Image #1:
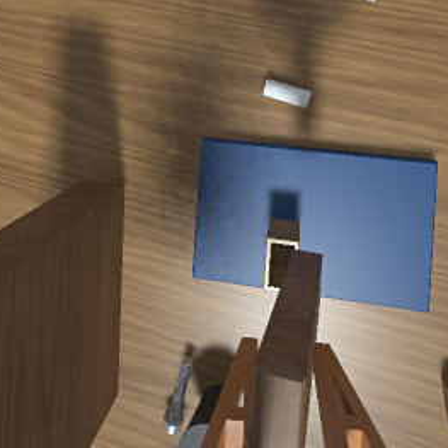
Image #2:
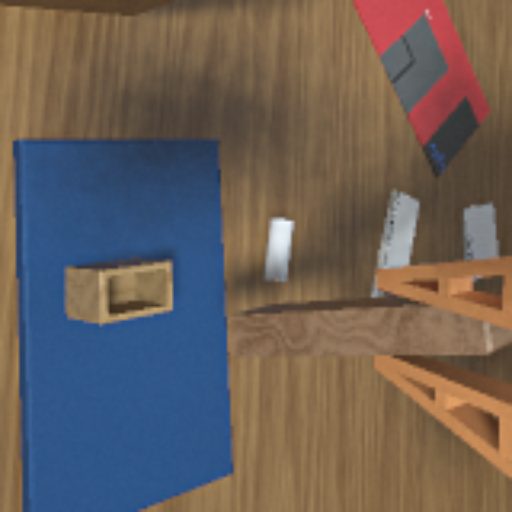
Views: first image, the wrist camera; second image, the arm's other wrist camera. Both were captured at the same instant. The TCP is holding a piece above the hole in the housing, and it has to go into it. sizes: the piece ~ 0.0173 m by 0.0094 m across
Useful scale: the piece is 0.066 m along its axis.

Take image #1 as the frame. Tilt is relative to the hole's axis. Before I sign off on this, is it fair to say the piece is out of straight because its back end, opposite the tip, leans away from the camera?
No
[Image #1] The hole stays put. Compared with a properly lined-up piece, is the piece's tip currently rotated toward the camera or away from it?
The tip is rotated 9.0° away from the camera.
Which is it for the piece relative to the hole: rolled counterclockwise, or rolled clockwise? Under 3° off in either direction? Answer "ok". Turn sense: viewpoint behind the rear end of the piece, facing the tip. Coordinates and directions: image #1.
ok
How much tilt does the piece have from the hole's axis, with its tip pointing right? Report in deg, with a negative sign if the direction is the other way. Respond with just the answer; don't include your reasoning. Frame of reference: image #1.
5.7
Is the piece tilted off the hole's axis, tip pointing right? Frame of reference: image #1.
yes
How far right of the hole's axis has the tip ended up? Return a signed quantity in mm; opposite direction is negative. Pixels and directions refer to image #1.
9.1
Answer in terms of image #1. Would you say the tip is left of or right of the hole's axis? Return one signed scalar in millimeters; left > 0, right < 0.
-9.1
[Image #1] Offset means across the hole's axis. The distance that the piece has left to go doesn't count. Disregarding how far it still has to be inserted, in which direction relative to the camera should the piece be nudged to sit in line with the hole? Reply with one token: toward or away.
away
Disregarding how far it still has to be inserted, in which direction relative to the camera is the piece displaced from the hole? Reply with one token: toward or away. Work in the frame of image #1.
toward
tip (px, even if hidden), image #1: (306, 279)
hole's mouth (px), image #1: (281, 266)
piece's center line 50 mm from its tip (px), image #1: (286, 373)
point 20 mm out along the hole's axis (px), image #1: (278, 296)
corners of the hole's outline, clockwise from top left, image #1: (270, 242), (294, 245), (292, 290), (267, 286)
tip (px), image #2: (251, 329)
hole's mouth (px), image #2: (138, 291)
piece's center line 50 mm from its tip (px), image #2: (434, 322)
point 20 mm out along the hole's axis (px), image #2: (183, 297)
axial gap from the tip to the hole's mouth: 29.4 mm
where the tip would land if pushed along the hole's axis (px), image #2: (181, 317)
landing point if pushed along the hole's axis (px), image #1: (305, 237)
